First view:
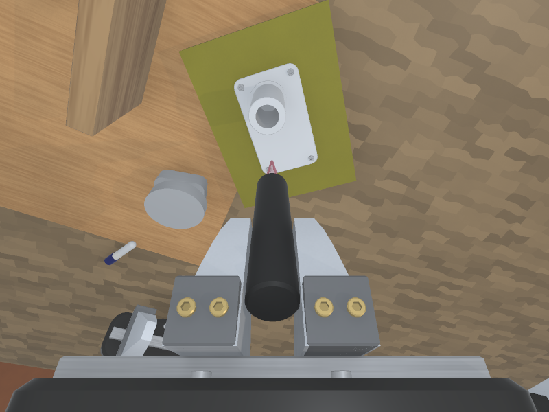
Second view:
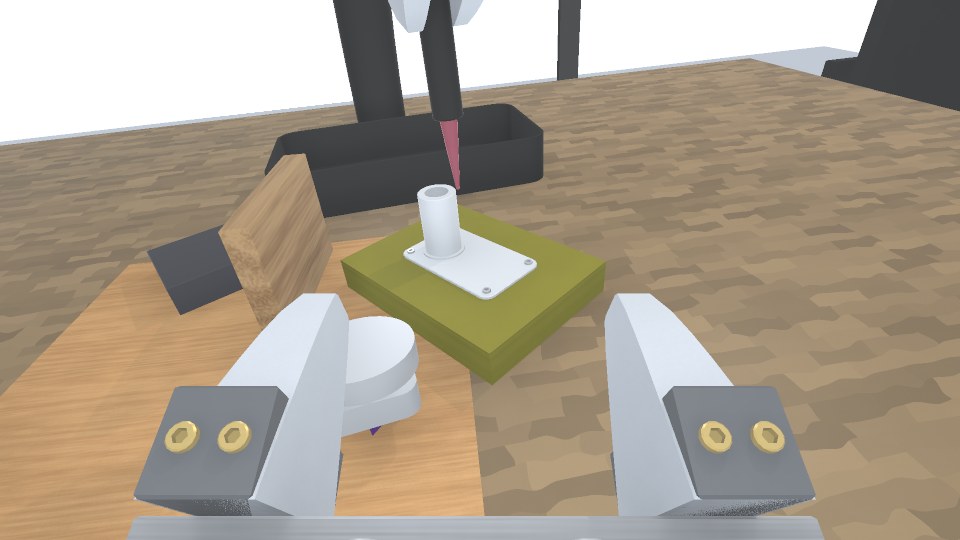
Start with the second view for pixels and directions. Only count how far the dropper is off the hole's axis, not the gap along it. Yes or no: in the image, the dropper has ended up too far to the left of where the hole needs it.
No

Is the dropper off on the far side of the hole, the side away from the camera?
No

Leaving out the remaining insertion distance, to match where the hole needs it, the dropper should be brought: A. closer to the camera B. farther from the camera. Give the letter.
B

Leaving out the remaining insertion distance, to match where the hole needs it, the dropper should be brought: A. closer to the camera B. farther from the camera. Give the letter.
B

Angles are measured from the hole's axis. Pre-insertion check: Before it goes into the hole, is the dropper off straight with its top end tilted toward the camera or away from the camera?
Its top end is tilted 5° away from the camera.

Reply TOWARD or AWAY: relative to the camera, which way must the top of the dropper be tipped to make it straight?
TOWARD

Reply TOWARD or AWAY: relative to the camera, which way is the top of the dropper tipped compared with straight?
AWAY

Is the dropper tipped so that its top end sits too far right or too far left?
left

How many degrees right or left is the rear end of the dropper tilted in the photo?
2° left.
